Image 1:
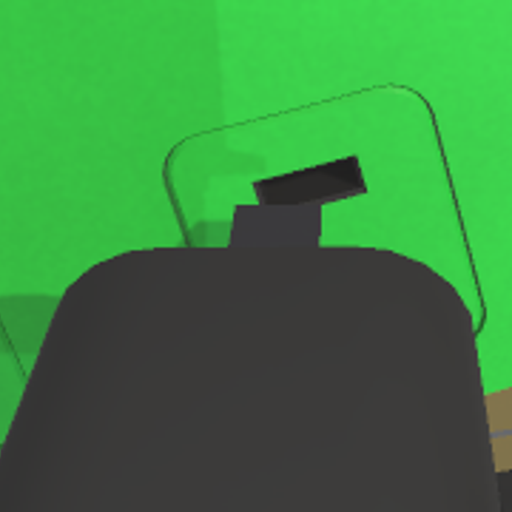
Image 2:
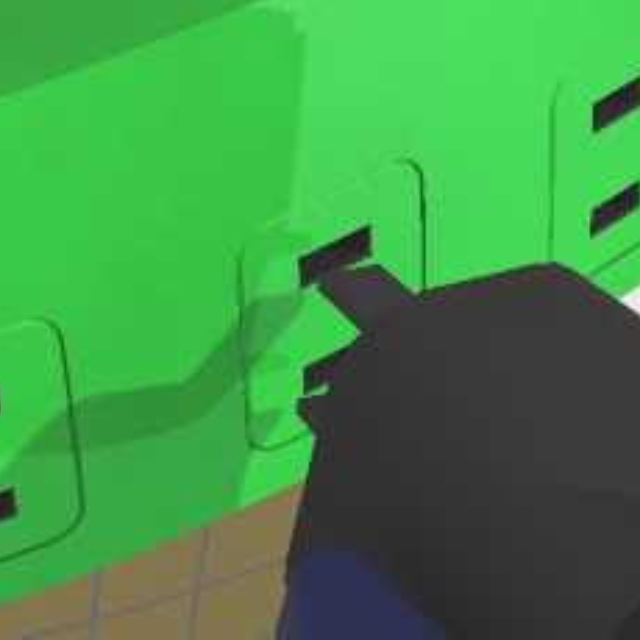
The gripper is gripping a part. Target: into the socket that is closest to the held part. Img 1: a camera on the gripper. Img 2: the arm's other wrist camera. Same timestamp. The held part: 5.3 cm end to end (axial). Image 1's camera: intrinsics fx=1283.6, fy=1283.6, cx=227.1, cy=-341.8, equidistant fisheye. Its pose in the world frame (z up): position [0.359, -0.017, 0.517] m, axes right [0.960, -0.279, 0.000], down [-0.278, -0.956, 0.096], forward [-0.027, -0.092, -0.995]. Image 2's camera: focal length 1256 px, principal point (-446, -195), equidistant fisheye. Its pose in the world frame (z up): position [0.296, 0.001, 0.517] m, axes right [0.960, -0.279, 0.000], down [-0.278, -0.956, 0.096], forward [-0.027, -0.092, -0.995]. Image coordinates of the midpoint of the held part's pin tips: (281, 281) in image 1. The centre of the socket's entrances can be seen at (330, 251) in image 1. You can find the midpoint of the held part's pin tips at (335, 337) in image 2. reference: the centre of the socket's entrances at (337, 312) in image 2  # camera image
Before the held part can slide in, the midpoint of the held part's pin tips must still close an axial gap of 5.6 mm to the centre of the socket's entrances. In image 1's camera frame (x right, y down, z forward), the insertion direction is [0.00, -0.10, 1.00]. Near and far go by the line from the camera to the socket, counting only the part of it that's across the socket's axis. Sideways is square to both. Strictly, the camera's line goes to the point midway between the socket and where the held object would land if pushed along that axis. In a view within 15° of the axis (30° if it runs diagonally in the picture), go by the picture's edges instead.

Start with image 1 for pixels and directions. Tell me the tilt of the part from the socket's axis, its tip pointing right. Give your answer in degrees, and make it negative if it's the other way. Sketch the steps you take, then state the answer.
Tip at (281, 281)
20 mm back along its center line: (266, 444)
If it were straight, that would be at (293, 447)
The difference has a component of 26.9 px left
At about 16.11 px/mm, that's 26.9 / 16.11 = 1.7 mm
Its tail end leans asin(1.7 / 20) = 5° that way, so its tip points right
So: 5

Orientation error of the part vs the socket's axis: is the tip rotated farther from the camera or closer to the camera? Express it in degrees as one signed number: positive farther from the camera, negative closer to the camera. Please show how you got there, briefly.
Tip at (281, 281)
20 mm back along its center line: (266, 444)
If it were straight, that would be at (293, 447)
The difference has a component of 5.1 px closer to the camera
At about 11.47 px/mm, that's 5.1 / 11.47 = 0.4 mm
Its tail end leans asin(0.4 / 20) = 1° that way, so its tip points farther from the camera
So: 1

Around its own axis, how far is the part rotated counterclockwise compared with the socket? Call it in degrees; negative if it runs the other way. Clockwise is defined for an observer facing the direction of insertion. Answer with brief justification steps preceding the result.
Across its tip, its midline runs from (240, 281) to (323, 280)
Matched to the socket, that would run from (241, 289) to (322, 273)
So it's rolled about 13° clockwise
So: -13

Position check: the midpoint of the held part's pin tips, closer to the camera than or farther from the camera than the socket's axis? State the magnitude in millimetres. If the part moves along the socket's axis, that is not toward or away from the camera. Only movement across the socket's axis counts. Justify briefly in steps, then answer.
Image 1: tip at (281, 281), socket at (330, 251)
Image 2: tip at (335, 337), socket at (337, 312)
Let g be the gap along the axis, d the offset away from image 1's camera, and s the offset to the right in image 1
s ≈ -4.0 mm
In image 1 it looks 1.8 mm out along the axis: 0.53 g + 0.84 d + 0.03 s = 1.8
In image 2 it looks 1.9 mm across the axis (down is positive): 0.72 d - 0.69 s = 1.9
Solving: g = 5.5 mm, d = -1.2 mm
So: Closer, 1.2 mm
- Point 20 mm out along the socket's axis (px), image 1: (351, 403)
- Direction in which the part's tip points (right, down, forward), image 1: [0.09, -0.08, 0.99]
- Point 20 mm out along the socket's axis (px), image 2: (457, 413)
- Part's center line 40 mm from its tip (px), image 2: (582, 594)
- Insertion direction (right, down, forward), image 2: [0.00, -0.10, 1.00]
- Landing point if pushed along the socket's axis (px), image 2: (305, 311)
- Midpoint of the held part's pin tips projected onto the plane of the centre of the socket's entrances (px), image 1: (279, 244)

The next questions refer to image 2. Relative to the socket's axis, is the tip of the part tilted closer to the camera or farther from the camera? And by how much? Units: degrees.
Farther, 4°

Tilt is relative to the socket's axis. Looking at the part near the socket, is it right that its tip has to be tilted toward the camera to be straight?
Yes

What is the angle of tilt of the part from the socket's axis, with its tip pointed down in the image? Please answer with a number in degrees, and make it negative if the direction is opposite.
-2
